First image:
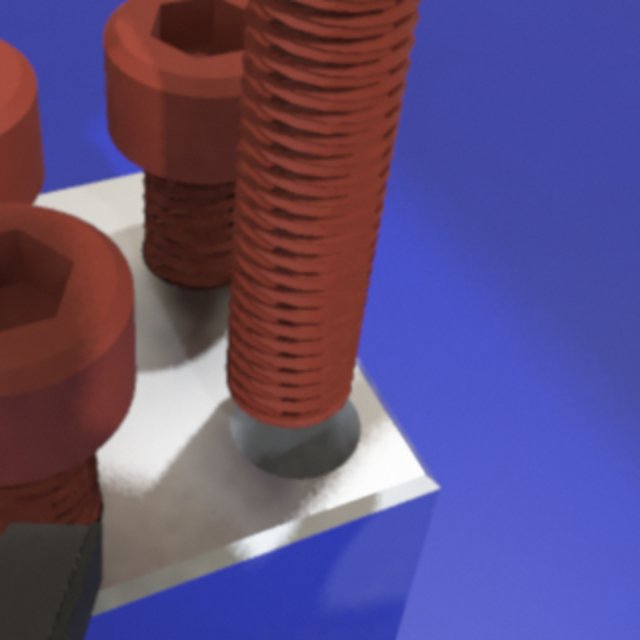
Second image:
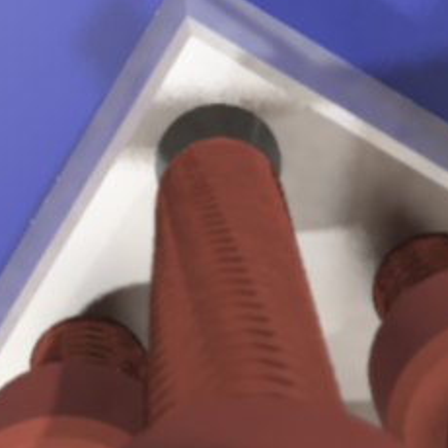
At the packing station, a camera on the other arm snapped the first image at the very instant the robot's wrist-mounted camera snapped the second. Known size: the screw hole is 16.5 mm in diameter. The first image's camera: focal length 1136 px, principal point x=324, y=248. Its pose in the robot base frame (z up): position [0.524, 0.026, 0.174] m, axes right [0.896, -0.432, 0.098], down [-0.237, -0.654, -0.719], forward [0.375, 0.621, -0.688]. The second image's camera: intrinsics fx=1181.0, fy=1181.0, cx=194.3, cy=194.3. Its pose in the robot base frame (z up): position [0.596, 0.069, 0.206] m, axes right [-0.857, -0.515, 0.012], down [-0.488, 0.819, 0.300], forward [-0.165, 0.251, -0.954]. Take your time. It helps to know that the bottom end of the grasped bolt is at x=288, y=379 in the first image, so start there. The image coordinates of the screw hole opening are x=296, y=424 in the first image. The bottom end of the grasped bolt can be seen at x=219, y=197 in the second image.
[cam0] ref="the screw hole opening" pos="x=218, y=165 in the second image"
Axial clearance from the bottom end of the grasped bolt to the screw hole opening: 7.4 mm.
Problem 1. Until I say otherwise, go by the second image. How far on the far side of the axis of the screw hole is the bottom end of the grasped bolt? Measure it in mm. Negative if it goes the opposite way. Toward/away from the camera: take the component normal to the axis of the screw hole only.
2

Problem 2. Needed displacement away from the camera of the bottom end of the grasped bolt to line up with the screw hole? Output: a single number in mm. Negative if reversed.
-2
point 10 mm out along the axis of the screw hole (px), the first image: x=303, y=373
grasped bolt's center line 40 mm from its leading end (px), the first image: x=319, y=119
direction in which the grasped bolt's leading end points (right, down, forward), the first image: [-0.10, 0.72, 0.69]
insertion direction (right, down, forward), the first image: [-0.10, 0.72, 0.69]
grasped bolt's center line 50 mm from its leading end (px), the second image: x=238, y=378
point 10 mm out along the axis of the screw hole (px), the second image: x=220, y=188
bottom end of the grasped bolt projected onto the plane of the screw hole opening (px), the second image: x=217, y=180
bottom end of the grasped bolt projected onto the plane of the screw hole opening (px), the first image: x=283, y=416
